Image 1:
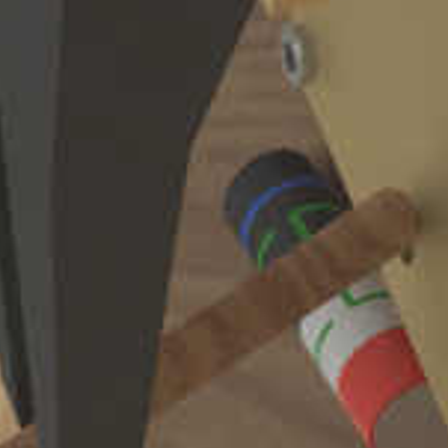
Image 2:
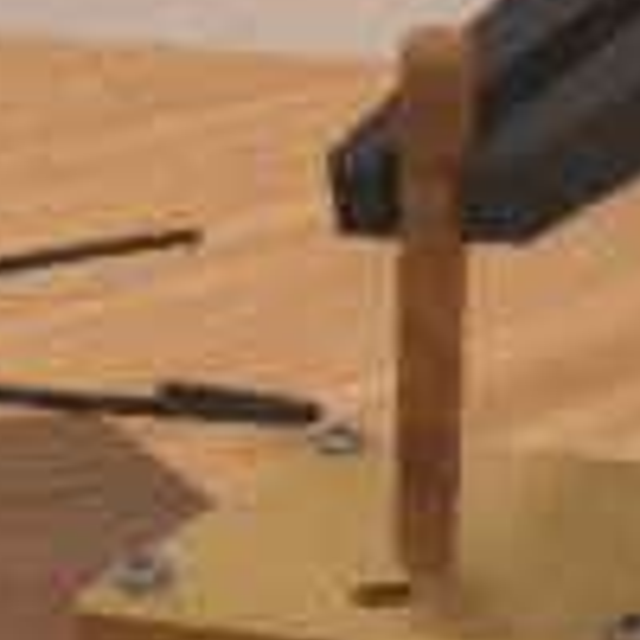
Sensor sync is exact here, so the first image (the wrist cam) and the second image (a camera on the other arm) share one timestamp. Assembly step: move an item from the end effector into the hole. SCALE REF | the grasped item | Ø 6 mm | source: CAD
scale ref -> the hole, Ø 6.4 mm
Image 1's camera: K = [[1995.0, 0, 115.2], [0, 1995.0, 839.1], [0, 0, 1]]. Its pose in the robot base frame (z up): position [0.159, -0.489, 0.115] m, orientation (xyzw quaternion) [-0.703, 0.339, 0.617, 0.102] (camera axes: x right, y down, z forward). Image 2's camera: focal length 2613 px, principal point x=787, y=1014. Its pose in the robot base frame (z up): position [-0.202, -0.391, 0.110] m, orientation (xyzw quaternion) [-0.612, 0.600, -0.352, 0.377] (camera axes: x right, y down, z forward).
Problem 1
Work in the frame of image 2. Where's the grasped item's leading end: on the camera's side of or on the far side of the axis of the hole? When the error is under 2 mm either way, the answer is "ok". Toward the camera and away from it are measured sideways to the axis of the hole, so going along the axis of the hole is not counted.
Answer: far side
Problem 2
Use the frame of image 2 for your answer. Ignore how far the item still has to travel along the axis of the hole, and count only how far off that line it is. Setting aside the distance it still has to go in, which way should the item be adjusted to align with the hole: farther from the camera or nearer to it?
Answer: Nearer
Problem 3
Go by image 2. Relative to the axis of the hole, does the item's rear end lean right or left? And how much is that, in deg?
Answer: right, 7°
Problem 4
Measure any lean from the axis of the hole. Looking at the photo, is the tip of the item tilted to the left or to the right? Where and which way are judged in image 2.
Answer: To the left.
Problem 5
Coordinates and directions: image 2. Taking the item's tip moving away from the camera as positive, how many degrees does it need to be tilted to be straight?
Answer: -16°
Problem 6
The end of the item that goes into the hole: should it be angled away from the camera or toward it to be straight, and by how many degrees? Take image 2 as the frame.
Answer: Toward the camera, 16°
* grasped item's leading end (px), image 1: x=408, y=210
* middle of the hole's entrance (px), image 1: x=399, y=233
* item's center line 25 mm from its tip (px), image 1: x=193, y=353
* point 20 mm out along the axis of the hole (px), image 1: x=210, y=285
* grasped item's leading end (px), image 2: x=425, y=562
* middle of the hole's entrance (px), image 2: x=385, y=592
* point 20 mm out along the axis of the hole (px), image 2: x=356, y=390
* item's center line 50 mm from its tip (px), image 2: x=437, y=81
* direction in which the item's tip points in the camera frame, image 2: [-0.12, 0.68, 0.72]
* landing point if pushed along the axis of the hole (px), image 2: x=426, y=570
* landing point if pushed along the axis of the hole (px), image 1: x=415, y=207
